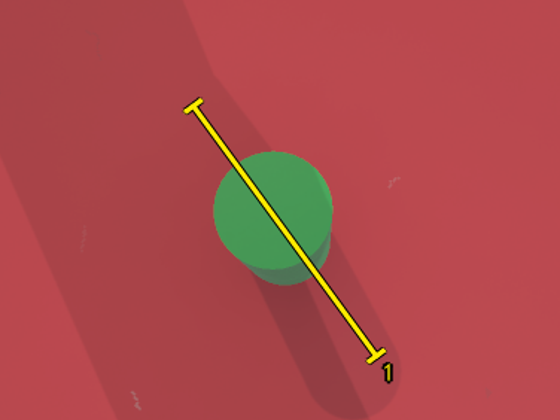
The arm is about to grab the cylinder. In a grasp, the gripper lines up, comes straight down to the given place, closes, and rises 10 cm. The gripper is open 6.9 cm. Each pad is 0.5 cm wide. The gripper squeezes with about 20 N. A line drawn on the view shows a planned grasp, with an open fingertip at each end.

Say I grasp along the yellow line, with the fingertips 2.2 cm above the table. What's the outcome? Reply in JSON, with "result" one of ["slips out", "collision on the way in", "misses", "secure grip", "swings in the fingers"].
{"result": "secure grip"}
